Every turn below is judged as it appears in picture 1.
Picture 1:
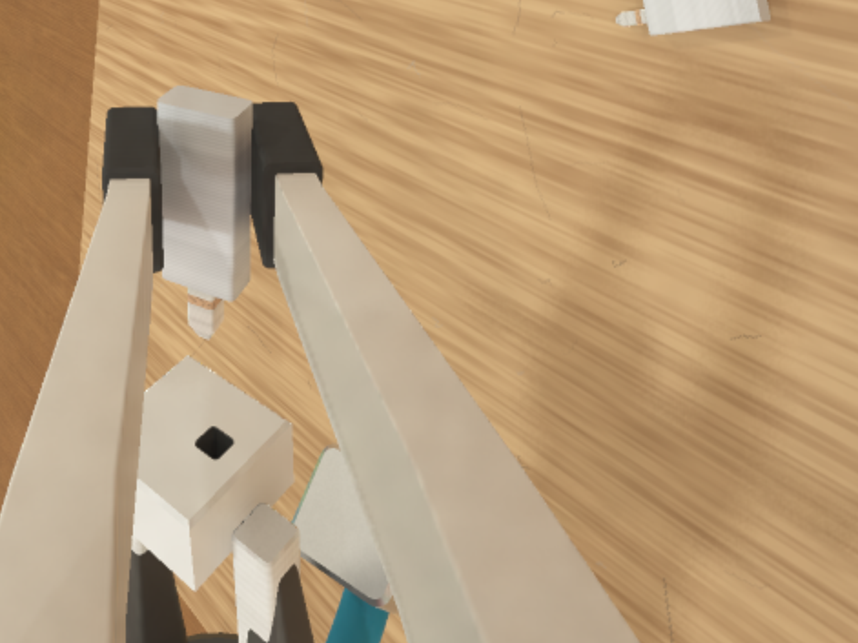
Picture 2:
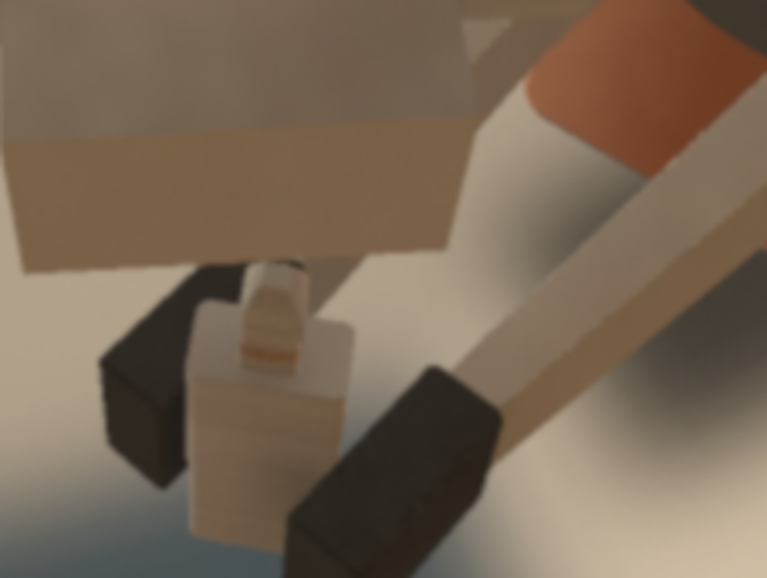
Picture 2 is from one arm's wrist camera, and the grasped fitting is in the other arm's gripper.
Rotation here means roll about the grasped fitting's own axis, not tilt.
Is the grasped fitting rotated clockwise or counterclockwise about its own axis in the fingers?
Clockwise

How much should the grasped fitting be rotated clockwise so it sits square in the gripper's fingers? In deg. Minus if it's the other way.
-32

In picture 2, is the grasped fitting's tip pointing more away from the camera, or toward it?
Toward
